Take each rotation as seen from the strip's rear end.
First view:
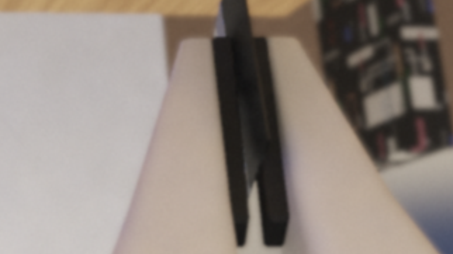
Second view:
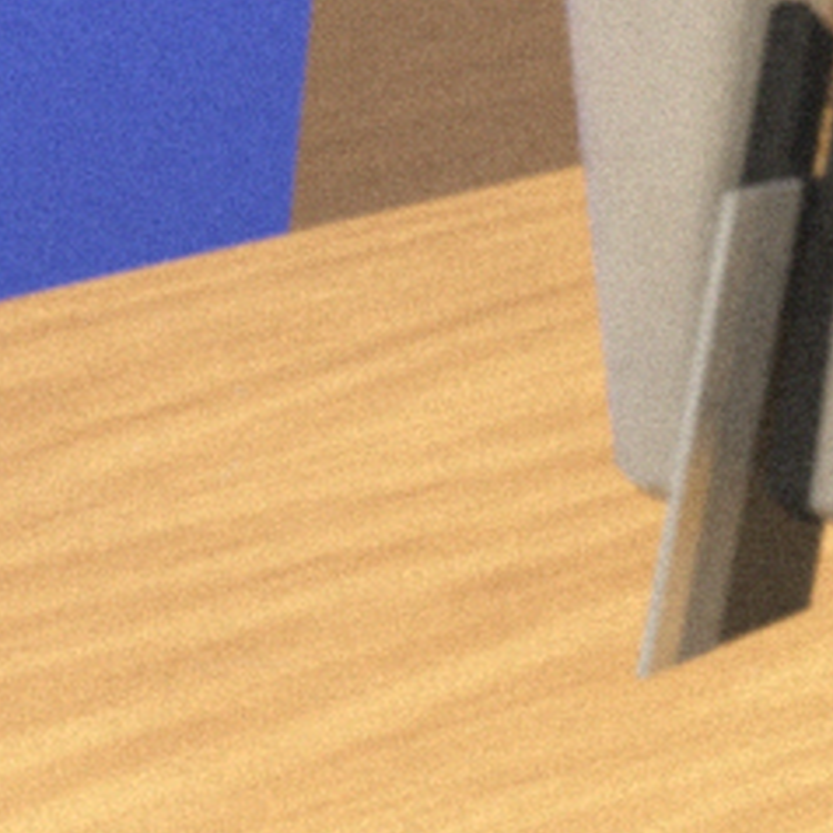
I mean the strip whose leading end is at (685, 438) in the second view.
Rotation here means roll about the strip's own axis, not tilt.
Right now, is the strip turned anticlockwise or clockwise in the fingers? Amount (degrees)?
anticlockwise, 5°
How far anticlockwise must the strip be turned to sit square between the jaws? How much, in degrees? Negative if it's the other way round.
-5
